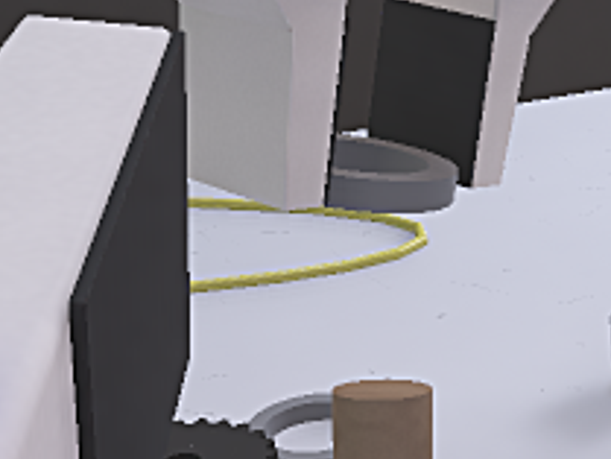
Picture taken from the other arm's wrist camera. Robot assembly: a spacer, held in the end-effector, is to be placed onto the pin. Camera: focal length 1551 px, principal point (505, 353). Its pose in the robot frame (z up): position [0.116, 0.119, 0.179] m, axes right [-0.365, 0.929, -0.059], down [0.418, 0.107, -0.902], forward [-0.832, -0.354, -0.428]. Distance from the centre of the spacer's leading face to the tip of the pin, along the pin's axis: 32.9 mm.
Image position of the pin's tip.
(382, 389)
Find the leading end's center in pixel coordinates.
(346, 186)
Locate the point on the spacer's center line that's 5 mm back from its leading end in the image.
(350, 156)
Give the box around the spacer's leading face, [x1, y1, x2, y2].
[237, 160, 452, 214]
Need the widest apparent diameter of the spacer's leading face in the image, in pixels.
218 px
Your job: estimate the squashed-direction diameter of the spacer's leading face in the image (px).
45 px
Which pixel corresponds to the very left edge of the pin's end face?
(331, 390)
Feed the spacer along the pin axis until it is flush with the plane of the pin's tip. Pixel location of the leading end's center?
(350, 383)
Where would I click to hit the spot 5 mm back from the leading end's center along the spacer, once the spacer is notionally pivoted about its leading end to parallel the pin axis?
(345, 155)
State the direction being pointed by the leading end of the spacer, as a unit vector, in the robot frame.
[0.20, -0.14, -0.97]
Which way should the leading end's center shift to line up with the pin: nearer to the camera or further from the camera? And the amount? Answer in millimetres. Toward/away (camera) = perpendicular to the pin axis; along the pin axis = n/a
Hard to tell from this view: probably between 10.0 mm nearer and 1.0 mm further. A closer look or another angle would help.
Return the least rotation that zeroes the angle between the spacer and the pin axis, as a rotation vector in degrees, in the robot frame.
[10, -3, 3]
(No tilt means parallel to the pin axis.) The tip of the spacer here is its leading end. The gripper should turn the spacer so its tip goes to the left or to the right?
So the tip goes to the right.
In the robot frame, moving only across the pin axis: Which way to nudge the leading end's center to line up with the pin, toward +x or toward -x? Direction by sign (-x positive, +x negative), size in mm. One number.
-1.9
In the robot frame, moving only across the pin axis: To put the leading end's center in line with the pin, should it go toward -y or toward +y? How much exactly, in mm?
+y, 6.9 mm
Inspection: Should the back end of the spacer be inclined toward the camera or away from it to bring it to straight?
The back end should be inclined 8° away from the camera.
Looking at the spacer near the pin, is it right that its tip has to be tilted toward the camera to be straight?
Yes
